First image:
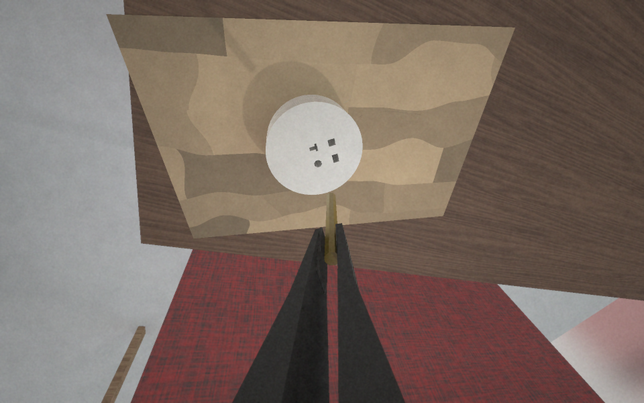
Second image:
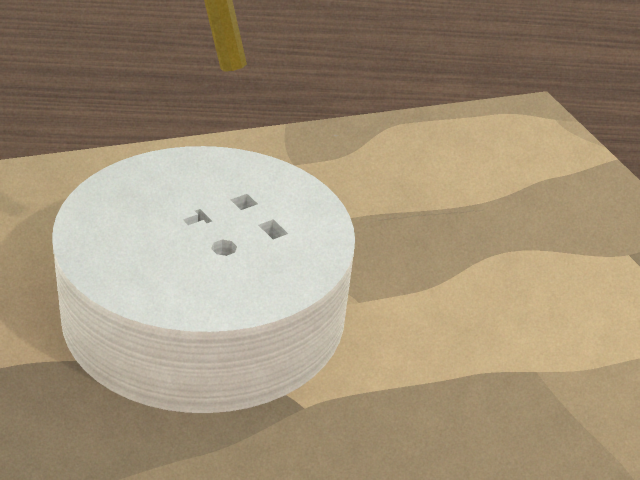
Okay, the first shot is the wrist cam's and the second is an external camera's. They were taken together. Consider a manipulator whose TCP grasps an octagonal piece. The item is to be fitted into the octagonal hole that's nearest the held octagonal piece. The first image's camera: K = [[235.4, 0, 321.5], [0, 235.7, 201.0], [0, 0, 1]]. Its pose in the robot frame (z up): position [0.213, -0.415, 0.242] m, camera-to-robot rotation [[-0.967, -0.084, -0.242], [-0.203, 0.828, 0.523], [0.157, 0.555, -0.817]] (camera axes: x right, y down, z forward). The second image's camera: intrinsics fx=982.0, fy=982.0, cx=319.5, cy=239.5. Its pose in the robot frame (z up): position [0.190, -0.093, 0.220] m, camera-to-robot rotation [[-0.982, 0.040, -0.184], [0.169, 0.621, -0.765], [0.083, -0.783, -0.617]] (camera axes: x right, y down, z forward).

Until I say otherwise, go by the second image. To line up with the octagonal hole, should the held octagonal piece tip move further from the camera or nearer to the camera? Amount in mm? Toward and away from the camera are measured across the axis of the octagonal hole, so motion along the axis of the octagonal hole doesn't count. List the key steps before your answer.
The second image: leading end at x=233, y=66, octagonal hole at x=224, y=247
The first image: leading end at x=331, y=196, octagonal hole at x=318, y=163
Let g be the gap along the axis, d the offset away from the second image's camera, and s the offset to the right in the second image
s ≈ 1.1 mm
In the second image it looks 48.0 mm out along the axis: 0.78 g + 0.63 d = 48.0
In the first image it looks 26.8 mm out along the axis: 0.44 g - 0.74 d + 0.51 s = 26.8
Solving: g = 60.9 mm, d = 0.8 mm
Answer: 0.8 mm nearer

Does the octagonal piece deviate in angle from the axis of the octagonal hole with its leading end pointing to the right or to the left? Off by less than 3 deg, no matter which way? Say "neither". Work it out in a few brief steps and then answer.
Leading end at x=233, y=66
10 mm back along its center line: x=225, y=30
If it were straight, that would be at x=234, y=32
The difference has a component of 9.7 px to the left
At about 3.87 px/mm, that's 9.7 / 3.87 = 2.5 mm
Its rear end leans asin(2.5 / 10) = 14° that way, so its leading end points to the right
Answer: right

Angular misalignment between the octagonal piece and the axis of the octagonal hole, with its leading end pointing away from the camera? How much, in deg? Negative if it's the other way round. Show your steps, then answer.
If it were straight, the octagonal piece would be seen about 62° from end-on
It's seen about 72° from end-on
Its rear end leans 72 - 62 = 10° further from the camera, so its leading end points nearer to the camera
Answer: -10

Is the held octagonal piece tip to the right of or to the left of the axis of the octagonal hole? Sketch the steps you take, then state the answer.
Leading end at x=233, y=66, octagonal hole at x=224, y=247
Gap along the axis ≈ 60.9 mm
Pushed straight in, it lands at x=227, y=245
Its miss has a component of 3.6 px to the right
Scale that way ≈ 3.32 px/mm
Offset = 3.6 / 3.32 = 1.1 mm
Answer: right
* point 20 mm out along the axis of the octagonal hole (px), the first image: x=321, y=173
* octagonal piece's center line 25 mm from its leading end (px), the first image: x=331, y=209
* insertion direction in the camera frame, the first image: [-0.16, -0.55, 0.82]
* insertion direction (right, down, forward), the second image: [-0.08, 0.78, 0.62]
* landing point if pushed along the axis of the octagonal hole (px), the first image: x=319, y=163
